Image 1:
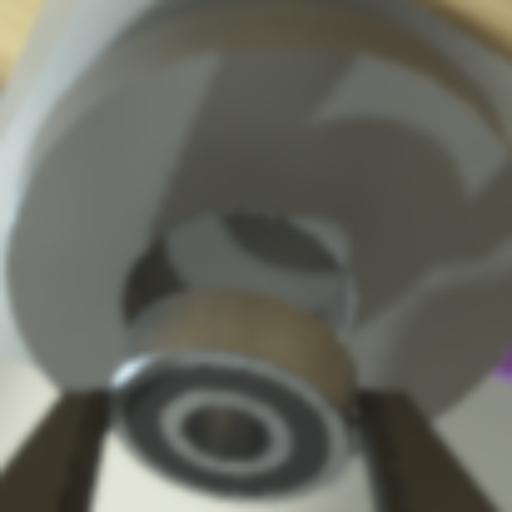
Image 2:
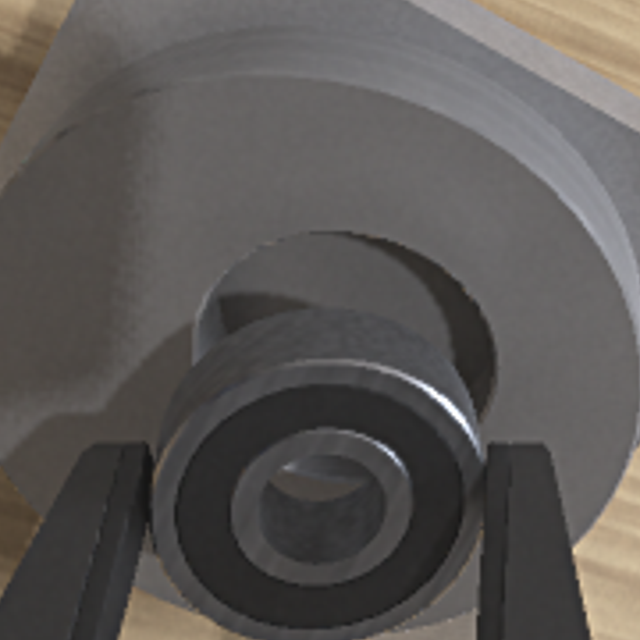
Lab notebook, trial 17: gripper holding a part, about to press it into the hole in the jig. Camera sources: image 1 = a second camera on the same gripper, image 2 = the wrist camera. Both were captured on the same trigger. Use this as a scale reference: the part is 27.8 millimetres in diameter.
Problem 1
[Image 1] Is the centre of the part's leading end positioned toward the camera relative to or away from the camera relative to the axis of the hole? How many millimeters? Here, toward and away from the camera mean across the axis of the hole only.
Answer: Toward, 0.3 mm

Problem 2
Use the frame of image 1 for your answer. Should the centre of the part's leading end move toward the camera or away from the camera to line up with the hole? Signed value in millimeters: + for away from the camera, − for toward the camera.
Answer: 0.3

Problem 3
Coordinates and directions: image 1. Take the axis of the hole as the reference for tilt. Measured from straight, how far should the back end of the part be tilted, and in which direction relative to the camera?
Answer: 6.3°, toward the camera

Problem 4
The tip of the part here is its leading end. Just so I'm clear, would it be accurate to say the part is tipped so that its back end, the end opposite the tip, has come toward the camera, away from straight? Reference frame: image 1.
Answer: No

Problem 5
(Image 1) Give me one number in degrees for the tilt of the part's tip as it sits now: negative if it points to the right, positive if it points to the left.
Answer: -11.9°

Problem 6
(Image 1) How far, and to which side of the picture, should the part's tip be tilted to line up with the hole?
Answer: 11.9° to the left
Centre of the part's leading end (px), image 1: [240, 372]
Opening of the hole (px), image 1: [237, 308]
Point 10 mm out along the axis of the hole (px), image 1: [239, 362]
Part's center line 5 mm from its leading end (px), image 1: [233, 405]
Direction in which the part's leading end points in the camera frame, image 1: [0.18, -0.74, 0.65]
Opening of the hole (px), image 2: [344, 363]
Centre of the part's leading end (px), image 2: [320, 449]
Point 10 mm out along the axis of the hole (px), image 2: [325, 429]
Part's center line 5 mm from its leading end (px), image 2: [321, 481]
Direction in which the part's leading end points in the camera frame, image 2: [-0.18, -0.31, 0.93]
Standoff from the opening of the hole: 12.3 mm
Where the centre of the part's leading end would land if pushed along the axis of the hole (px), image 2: [344, 366]
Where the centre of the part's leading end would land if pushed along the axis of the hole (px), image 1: [237, 306]
